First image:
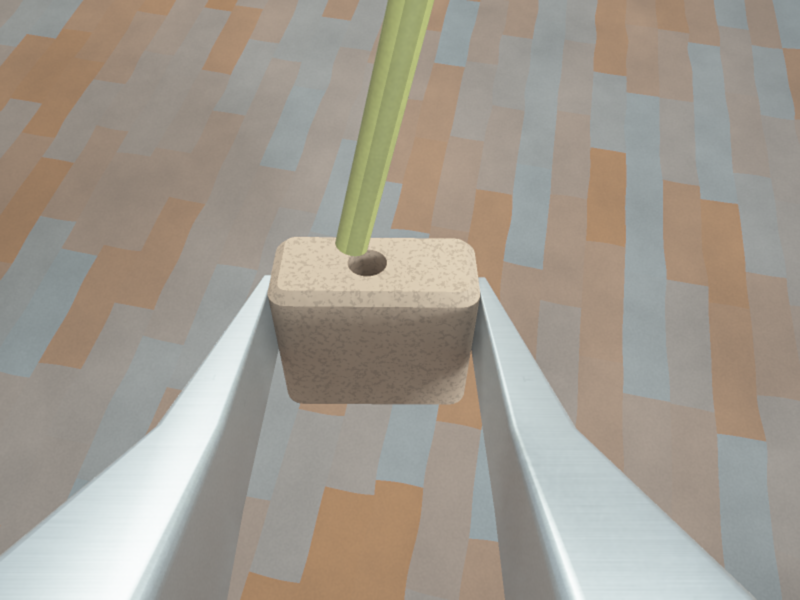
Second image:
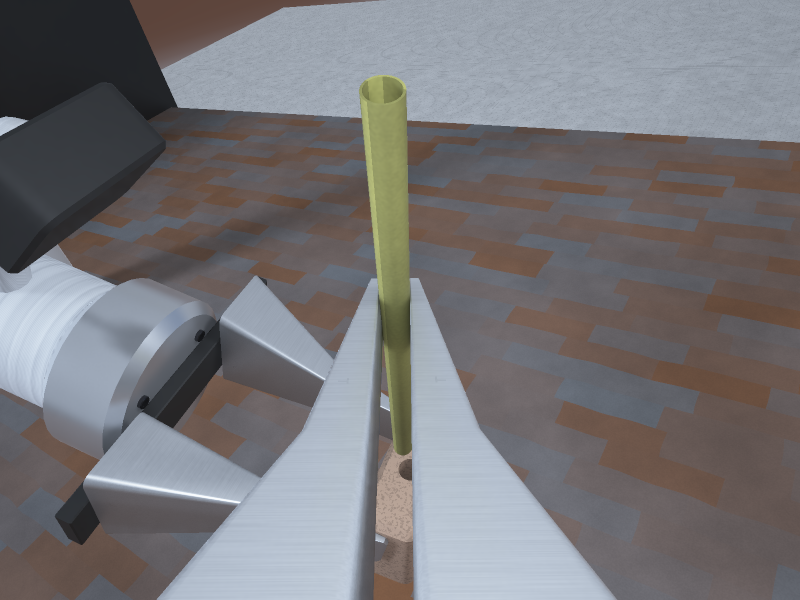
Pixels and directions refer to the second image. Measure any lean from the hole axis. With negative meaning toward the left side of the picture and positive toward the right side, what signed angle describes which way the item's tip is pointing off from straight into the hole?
+2°
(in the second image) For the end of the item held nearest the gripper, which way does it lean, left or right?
left
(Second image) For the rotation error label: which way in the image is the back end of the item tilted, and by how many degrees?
Left, 2°
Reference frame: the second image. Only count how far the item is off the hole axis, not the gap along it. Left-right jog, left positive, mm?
-3 mm
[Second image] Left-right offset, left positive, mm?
3 mm
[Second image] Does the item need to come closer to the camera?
Yes.
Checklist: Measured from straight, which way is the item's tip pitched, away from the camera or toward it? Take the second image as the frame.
The tip is pitched 13° away from the camera.
